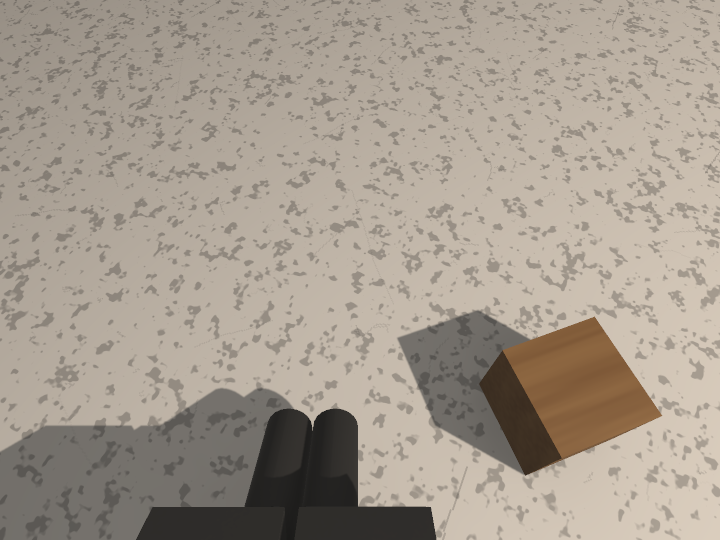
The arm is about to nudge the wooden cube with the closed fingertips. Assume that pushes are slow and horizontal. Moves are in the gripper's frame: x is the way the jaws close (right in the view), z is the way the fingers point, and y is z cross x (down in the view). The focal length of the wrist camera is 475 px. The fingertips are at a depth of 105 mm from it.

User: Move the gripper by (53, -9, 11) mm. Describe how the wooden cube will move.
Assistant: It slides, and turns clockwise by about 20° (seen from above).

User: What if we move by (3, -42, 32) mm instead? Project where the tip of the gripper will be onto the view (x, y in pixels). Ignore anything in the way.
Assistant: (331, 215)

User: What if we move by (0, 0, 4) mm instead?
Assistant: (314, 422)
